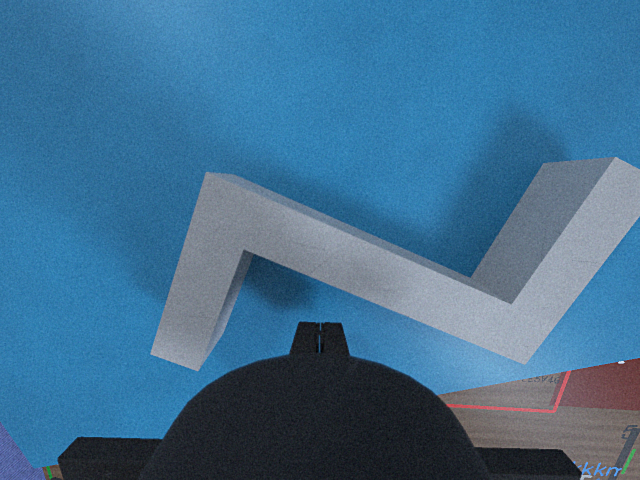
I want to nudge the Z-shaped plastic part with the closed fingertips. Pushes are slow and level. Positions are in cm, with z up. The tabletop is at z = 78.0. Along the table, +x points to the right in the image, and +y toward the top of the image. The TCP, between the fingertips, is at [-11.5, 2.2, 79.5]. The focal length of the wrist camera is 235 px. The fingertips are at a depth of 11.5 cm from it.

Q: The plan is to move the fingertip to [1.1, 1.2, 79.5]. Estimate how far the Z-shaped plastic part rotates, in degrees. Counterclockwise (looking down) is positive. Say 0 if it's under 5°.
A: 0
